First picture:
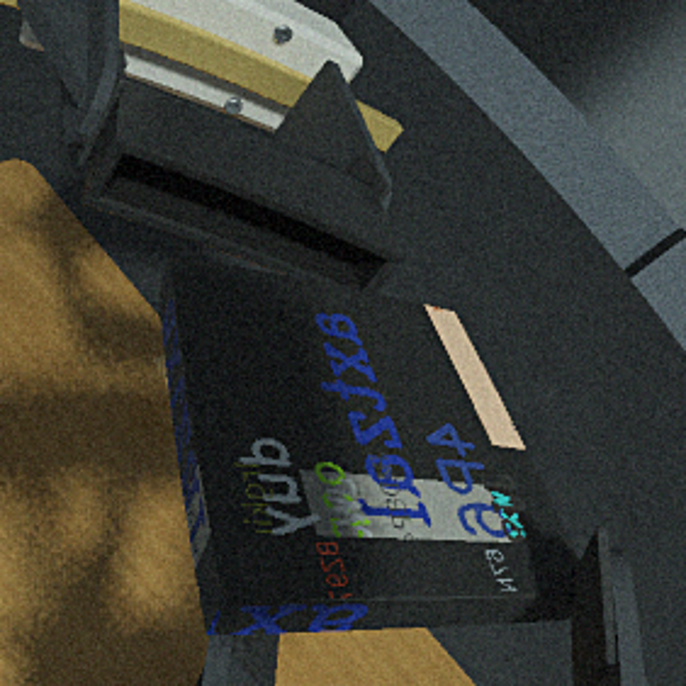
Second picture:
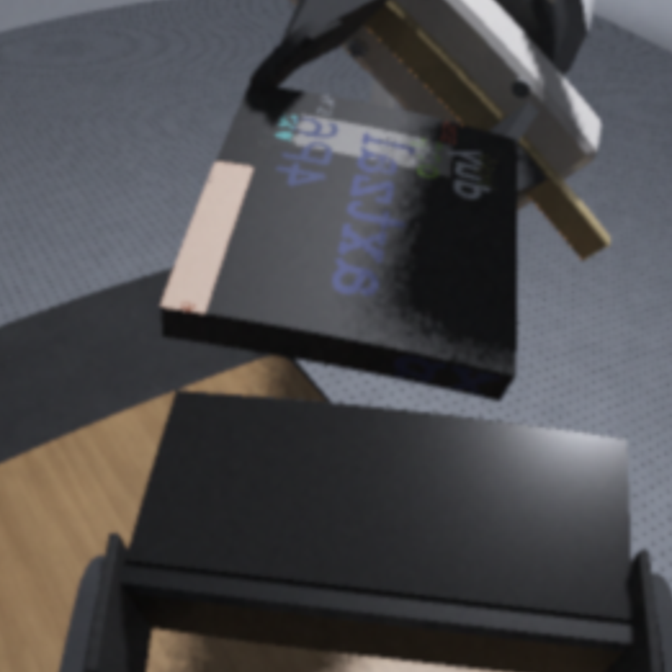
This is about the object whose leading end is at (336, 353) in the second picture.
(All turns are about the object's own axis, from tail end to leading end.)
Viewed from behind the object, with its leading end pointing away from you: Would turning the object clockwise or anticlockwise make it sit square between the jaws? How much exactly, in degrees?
anticlockwise, 29°

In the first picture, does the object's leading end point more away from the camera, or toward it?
away
